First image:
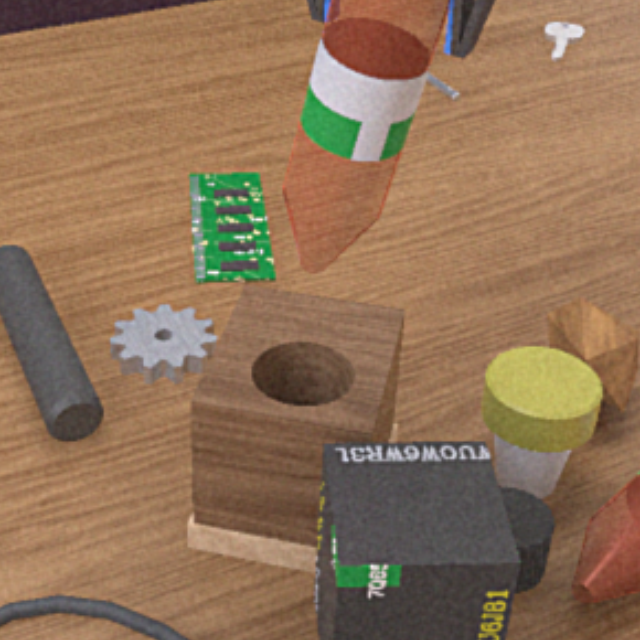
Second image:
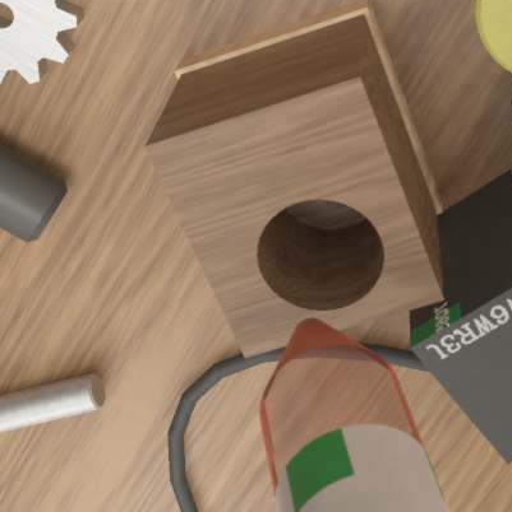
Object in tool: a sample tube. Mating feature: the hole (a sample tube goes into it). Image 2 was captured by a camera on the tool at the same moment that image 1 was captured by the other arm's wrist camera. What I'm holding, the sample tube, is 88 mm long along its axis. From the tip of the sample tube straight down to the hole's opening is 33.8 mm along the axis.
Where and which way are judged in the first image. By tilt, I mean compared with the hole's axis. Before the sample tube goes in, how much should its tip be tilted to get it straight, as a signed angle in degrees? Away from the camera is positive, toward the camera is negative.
-8°
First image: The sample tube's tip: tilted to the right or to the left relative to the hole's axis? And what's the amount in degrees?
Left, 10 degrees
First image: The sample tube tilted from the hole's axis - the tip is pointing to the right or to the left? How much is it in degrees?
Left, 10 degrees
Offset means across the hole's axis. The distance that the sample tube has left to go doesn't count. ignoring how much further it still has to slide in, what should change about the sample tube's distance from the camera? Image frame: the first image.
make it closer
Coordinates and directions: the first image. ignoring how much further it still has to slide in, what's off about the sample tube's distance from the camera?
it's too far
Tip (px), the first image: (312, 265)
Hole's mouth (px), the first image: (302, 373)
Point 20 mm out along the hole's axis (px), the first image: (305, 313)
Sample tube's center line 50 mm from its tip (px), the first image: (359, 106)
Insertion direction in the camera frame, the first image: [-0.01, 0.82, 0.57]
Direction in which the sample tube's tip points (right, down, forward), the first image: [-0.18, 0.72, 0.67]
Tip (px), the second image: (310, 331)
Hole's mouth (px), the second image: (320, 256)
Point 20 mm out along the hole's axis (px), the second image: (315, 304)
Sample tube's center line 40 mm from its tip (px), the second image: (350, 471)
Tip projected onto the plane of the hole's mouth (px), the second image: (320, 246)
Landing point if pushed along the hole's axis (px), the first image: (307, 368)
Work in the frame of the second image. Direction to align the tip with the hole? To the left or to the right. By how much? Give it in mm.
0 mm
